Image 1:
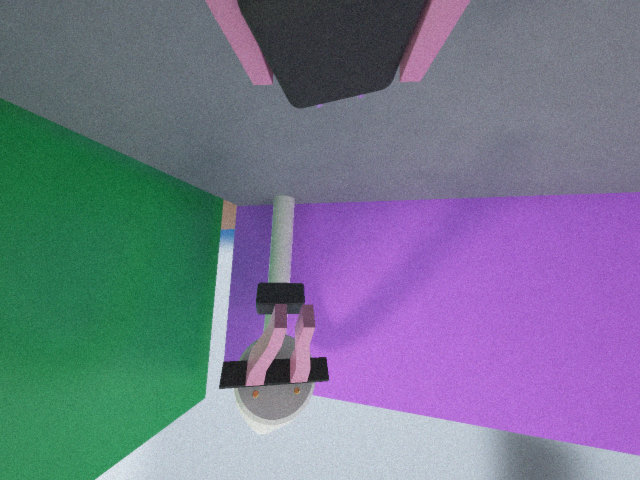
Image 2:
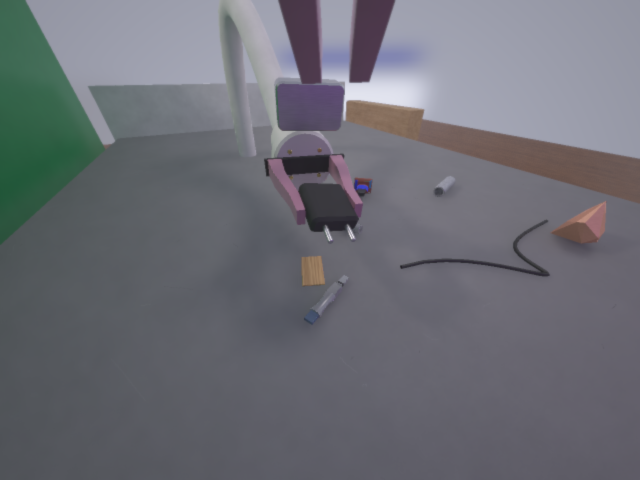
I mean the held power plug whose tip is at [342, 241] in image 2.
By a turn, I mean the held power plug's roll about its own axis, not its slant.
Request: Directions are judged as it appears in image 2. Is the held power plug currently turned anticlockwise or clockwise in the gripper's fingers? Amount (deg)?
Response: Clockwise, 10°
